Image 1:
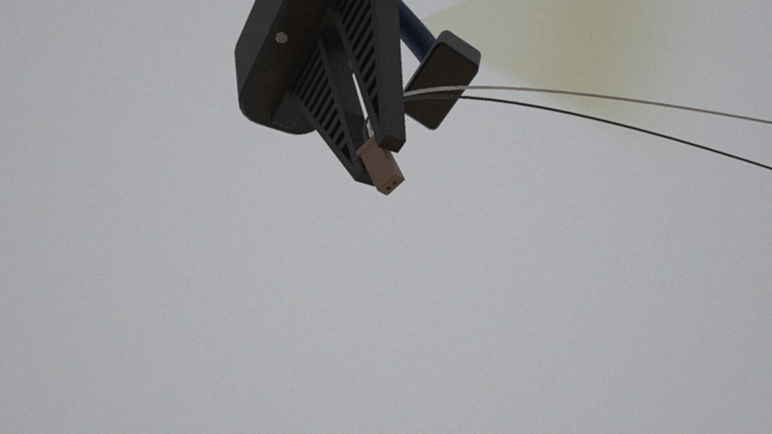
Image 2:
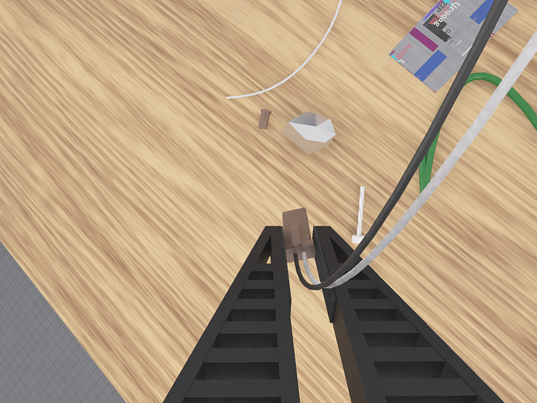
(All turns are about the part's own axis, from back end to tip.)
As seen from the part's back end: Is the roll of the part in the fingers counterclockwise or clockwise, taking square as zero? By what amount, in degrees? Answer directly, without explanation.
Counterclockwise, 17°

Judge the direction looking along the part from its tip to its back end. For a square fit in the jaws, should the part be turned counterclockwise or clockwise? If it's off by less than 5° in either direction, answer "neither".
Counterclockwise
